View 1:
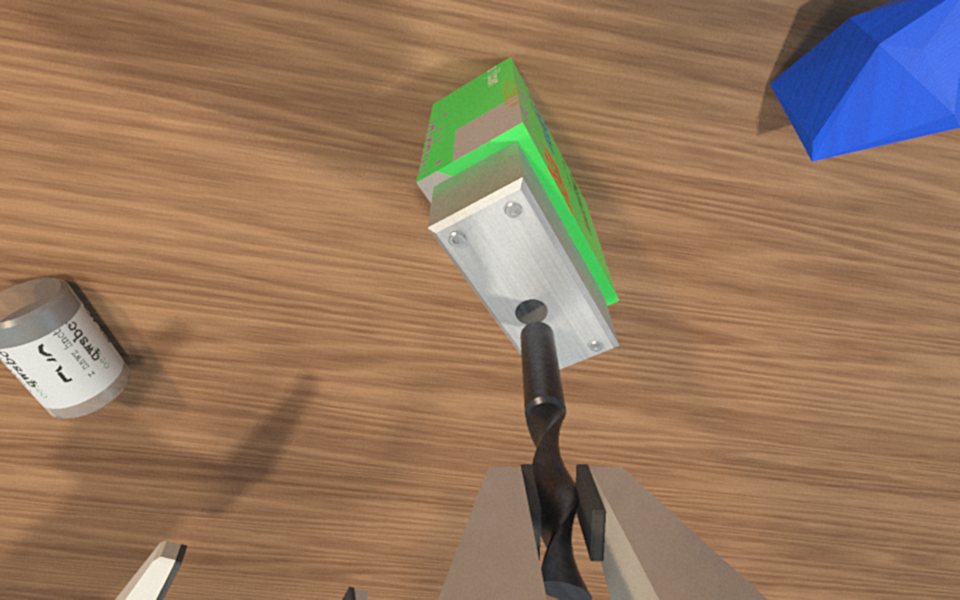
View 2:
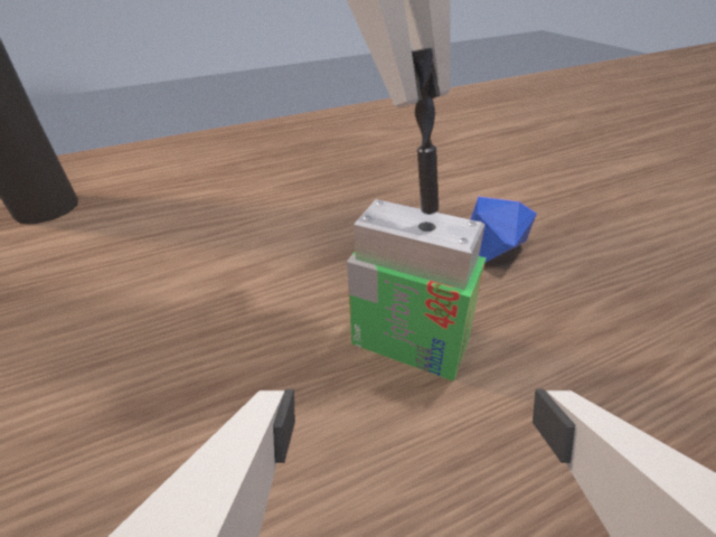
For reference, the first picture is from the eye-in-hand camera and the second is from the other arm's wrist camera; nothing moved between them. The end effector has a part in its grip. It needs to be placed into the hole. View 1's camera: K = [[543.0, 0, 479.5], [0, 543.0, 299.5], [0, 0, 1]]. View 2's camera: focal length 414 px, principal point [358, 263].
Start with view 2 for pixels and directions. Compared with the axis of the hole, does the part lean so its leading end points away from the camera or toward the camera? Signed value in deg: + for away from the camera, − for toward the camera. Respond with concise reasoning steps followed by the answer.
Leading end at [430, 211]
50 mm back along its center line: [424, 107]
If it were straight, that would be at [439, 110]
The difference has a component of 3.3 px away from the camera
At about 0.79 px/mm, that's 3.3 / 0.79 = 4.2 mm
Its rear end leans asin(4.2 / 50) = 5° that way, so its leading end points toward the camera
Answer: -5

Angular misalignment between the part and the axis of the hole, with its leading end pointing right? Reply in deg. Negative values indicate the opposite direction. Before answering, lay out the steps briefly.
Leading end at [430, 211]
50 mm back along its center line: [424, 107]
If it were straight, that would be at [439, 110]
The difference has a component of 15.0 px left
At about 2.36 px/mm, that's 15.0 / 2.36 = 6.4 mm
Its rear end leans asin(6.4 / 50) = 7° that way, so its leading end points right
Answer: 7
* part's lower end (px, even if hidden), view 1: [536, 334]
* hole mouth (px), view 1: [531, 312]
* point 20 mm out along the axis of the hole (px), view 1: [537, 361]
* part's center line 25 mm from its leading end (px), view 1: [543, 392]
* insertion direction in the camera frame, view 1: [0.00, -0.61, 0.80]
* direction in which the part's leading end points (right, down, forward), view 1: [0.03, -0.48, 0.88]
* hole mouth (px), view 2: [427, 226]
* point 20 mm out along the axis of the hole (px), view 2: [430, 192]
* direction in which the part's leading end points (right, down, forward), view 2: [0.14, 0.83, 0.53]
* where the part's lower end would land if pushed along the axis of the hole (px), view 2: [428, 226]
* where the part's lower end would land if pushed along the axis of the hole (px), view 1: [534, 313]
